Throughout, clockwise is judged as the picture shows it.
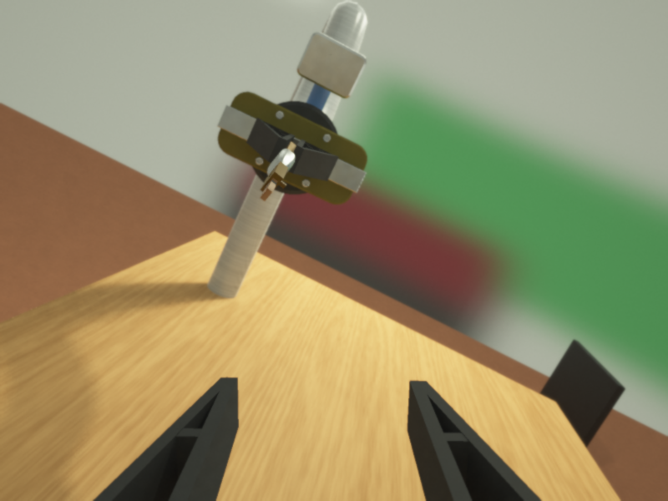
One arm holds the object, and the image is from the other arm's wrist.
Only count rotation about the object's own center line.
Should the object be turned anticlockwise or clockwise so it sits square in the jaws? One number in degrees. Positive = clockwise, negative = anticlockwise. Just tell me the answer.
-14
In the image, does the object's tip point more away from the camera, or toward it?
toward
